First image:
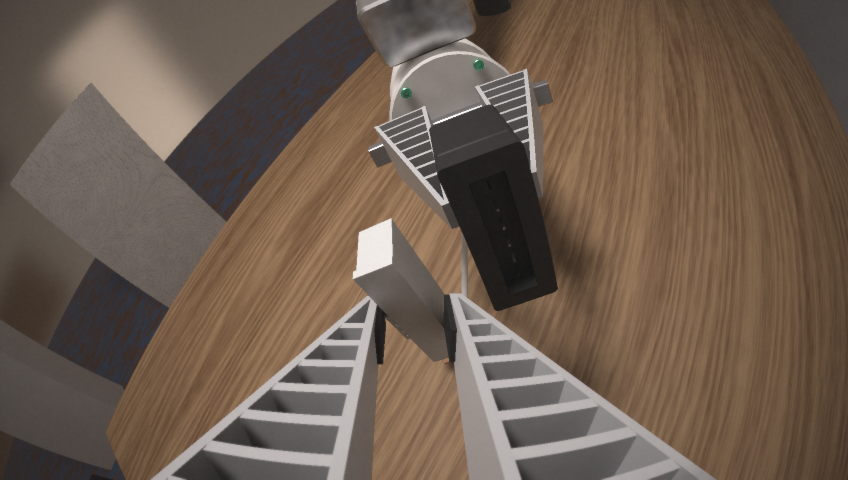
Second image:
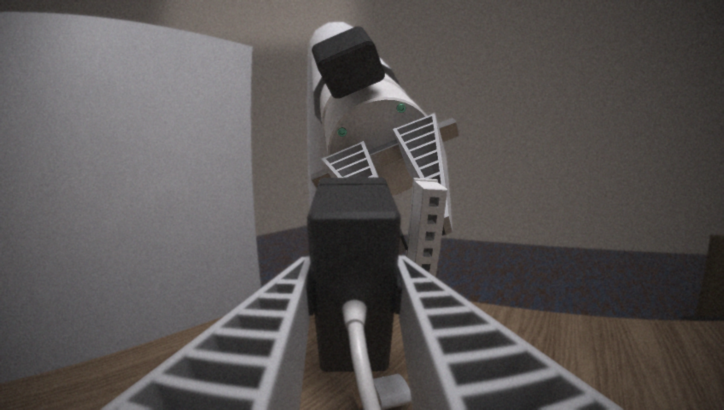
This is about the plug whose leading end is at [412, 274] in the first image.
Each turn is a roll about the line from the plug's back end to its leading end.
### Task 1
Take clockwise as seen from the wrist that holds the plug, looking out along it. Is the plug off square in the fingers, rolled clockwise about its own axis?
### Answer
No
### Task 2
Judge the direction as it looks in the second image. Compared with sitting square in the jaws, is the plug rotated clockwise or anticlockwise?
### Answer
Clockwise
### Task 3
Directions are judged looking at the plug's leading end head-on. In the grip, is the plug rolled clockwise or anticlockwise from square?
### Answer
Clockwise
